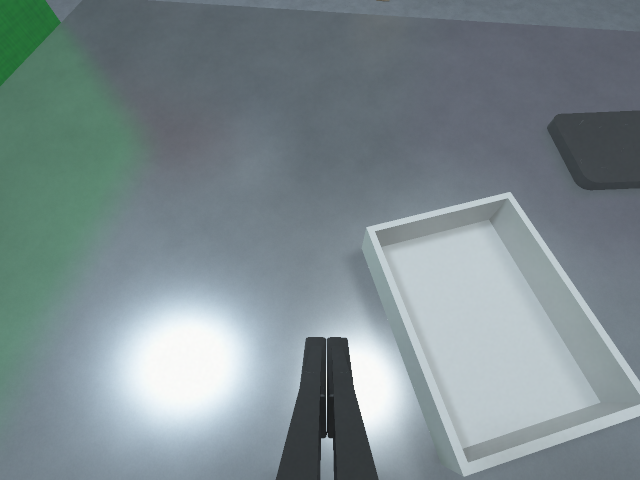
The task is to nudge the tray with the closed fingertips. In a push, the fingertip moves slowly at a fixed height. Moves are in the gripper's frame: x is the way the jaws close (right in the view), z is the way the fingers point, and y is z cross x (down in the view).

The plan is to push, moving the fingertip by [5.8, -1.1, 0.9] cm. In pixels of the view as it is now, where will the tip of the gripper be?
[431, 326]

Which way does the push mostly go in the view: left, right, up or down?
right

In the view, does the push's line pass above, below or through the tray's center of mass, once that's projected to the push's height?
Through it

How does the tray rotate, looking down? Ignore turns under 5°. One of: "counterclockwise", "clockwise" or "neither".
neither

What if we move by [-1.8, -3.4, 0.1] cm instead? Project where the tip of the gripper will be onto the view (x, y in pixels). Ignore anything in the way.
[291, 292]

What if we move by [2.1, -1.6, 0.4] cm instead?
[366, 323]
